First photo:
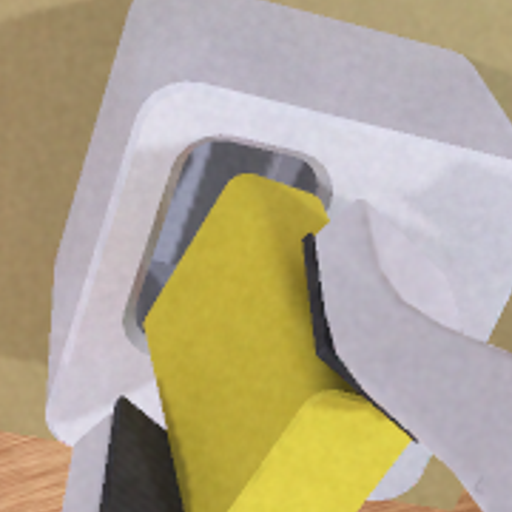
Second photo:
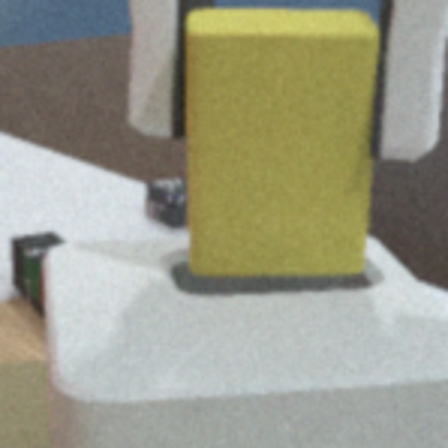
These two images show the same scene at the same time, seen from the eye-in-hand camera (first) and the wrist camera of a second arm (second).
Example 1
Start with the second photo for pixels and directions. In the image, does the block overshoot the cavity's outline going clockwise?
Yes.

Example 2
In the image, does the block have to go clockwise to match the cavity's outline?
No.

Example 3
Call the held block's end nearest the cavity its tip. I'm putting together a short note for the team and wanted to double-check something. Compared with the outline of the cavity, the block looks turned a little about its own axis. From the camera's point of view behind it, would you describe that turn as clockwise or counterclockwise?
Clockwise

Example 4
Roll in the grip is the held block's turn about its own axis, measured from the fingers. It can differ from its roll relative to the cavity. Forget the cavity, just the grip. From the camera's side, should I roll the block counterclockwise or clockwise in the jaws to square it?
clockwise

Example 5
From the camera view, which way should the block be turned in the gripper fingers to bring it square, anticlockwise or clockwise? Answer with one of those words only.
clockwise

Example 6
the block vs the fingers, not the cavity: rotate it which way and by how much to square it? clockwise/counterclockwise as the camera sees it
clockwise, 17°

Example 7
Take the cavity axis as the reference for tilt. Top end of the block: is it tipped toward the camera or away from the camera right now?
toward

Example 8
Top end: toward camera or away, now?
toward

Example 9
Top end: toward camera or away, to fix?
away

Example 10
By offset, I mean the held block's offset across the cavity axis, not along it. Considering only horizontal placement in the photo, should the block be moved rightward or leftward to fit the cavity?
It should be moved leftward.
